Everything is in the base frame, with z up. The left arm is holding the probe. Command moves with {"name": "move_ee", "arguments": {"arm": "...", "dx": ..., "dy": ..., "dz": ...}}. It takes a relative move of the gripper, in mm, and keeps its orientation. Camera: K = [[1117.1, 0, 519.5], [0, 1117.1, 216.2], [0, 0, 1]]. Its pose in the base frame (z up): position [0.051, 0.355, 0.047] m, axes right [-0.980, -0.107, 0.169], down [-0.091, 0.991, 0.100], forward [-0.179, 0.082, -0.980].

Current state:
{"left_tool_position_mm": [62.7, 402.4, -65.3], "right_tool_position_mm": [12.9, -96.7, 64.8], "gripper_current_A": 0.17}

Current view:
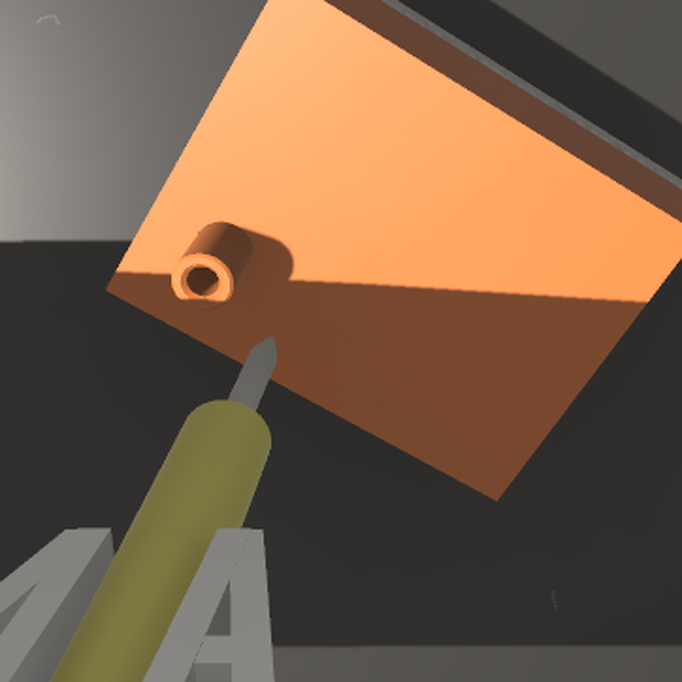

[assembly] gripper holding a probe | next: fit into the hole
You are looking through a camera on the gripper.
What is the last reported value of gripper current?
0.17 A
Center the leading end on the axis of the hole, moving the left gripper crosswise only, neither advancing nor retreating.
{"name": "move_ee", "arguments": {"arm": "left", "dx": 10.4, "dy": -6.6, "dz": 0.5}}
